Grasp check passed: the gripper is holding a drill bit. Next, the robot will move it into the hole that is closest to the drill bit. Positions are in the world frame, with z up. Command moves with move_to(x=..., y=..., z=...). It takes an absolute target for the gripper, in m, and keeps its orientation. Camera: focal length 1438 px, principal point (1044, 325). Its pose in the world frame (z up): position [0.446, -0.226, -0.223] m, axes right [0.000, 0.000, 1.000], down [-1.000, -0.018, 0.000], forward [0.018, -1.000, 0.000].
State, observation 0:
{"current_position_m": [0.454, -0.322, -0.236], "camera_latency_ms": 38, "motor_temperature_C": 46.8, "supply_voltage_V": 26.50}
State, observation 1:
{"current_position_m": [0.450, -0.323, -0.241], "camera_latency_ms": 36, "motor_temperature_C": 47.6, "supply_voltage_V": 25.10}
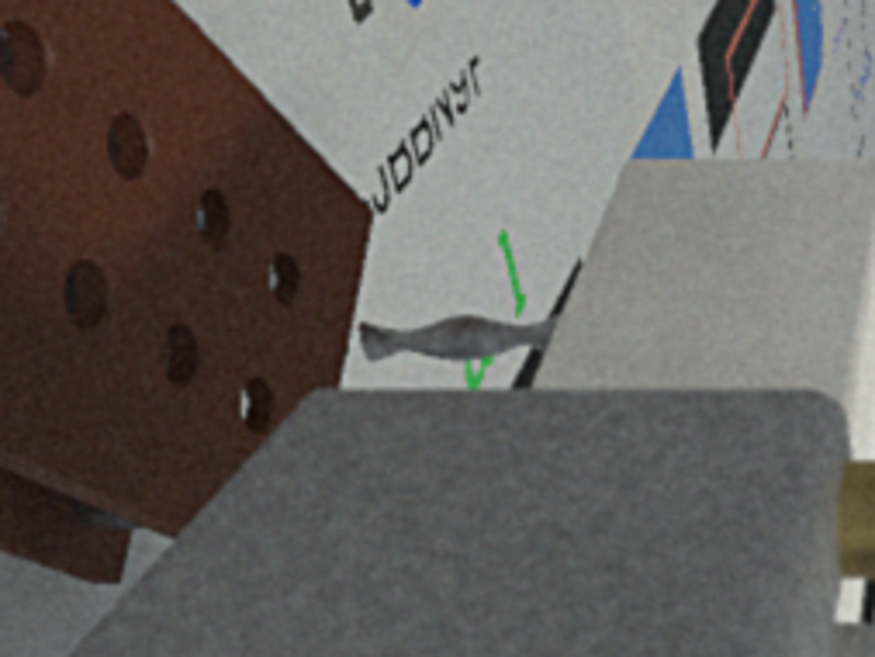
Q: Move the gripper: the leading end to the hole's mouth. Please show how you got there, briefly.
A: Now at [0.450, -0.323, -0.241]
Move by [-0.001, 0.000, -0.012]
x: 0.450 - 0.001 = 0.449
y: -0.323 + 0.000 = -0.323
z: -0.241 - 0.012 = -0.253
Final answer: move_to(x=0.449, y=-0.323, z=-0.253)

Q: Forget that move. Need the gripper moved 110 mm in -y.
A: move_to(x=0.450, y=-0.433, z=-0.241)
